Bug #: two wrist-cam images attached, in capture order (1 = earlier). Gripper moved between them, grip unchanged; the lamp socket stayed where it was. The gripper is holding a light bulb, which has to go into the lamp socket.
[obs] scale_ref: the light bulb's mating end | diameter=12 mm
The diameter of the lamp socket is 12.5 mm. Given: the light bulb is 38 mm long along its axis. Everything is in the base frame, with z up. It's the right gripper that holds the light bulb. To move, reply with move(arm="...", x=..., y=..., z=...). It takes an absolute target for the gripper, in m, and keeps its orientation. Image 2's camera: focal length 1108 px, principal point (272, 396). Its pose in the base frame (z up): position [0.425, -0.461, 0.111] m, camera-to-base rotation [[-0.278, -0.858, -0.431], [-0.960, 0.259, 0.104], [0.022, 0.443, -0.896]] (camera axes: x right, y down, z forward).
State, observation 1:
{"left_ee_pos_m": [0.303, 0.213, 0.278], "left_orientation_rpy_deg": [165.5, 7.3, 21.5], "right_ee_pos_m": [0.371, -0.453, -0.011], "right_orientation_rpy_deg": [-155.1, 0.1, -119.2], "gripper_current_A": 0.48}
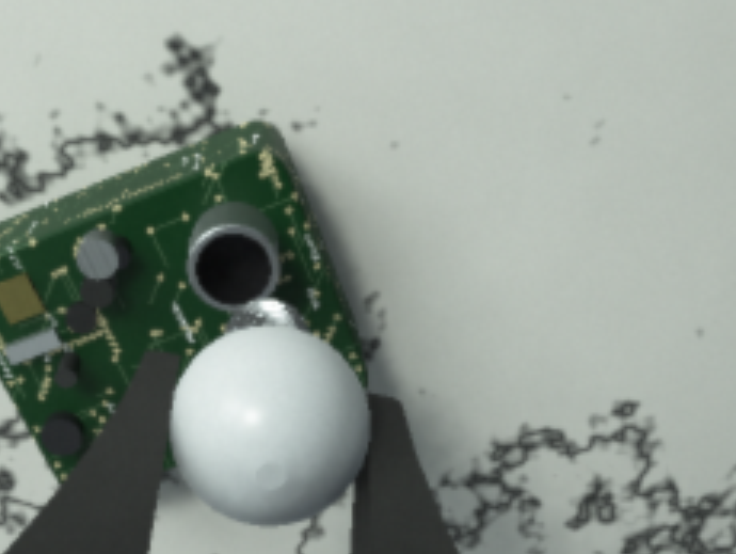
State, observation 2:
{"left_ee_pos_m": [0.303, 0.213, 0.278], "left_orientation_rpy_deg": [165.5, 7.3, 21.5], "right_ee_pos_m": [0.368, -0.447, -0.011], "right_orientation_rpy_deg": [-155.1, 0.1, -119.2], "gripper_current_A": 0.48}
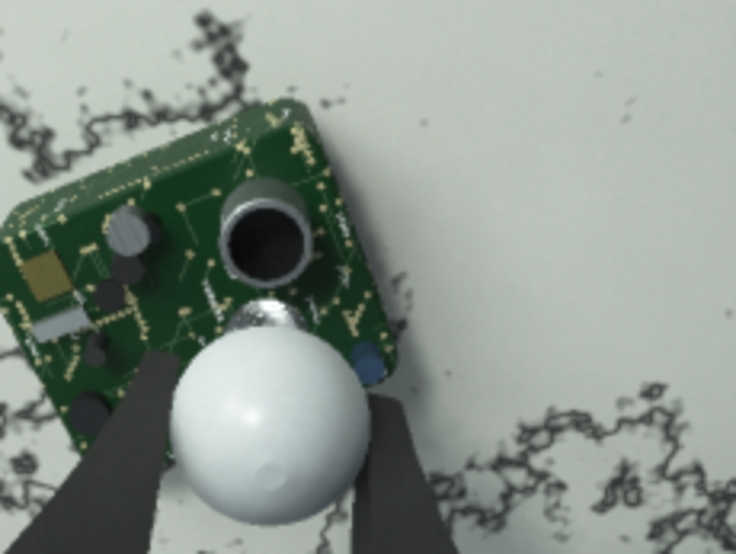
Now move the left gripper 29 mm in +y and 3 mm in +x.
move(arm="left", x=0.306, y=0.242, z=0.278)
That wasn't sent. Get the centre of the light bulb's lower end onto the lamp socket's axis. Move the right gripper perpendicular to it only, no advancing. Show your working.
Now at [0.368, -0.447, -0.011]
Move by [0.003, -0.001, 0.000]
x: 0.368 + 0.003 = 0.371
y: -0.447 - 0.001 = -0.448
z: -0.011 + 0.000 = -0.011
Final answer: move(arm="right", x=0.371, y=-0.448, z=-0.011)
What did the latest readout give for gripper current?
0.48 A
